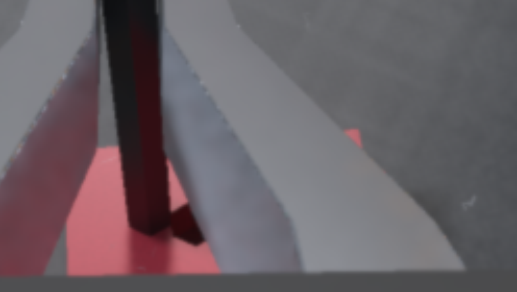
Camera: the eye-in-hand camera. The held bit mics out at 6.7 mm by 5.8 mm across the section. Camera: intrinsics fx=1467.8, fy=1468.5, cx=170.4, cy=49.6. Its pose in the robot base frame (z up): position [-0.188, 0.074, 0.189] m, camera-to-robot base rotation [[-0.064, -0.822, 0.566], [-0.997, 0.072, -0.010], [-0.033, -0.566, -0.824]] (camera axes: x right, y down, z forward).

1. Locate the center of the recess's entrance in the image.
(194, 222)

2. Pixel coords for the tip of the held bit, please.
(149, 216)

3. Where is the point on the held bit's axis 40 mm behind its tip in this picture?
(133, 48)

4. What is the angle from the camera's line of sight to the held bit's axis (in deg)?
28 degrees

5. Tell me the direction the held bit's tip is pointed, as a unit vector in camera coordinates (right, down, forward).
[0.03, 0.57, 0.82]

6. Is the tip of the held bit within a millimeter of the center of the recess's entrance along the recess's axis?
Yes

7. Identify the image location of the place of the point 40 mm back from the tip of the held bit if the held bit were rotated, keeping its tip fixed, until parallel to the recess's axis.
(133, 48)

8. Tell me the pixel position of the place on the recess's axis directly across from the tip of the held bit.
(194, 222)

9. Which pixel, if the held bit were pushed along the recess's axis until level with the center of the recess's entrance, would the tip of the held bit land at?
(149, 217)

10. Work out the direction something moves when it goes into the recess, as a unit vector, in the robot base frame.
[0.00, 0.00, -1.00]

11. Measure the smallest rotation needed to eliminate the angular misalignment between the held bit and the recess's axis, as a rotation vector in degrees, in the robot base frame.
[0, 0, 0]

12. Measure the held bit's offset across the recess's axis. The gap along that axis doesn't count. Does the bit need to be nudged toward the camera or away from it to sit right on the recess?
Toward it

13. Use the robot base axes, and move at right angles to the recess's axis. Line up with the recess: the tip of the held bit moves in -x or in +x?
-x

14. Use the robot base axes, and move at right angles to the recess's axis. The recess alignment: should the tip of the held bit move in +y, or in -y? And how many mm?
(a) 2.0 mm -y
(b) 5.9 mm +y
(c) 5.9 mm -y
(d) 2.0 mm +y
c
